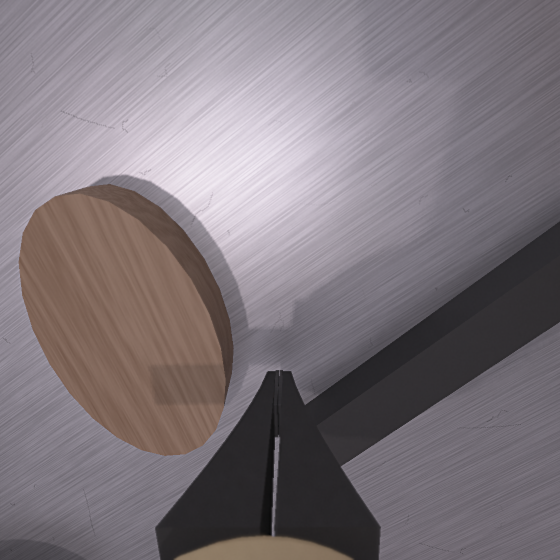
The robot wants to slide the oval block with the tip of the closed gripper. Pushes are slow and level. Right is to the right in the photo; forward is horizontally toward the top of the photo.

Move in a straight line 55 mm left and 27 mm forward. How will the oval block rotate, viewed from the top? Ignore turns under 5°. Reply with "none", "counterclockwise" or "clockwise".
none
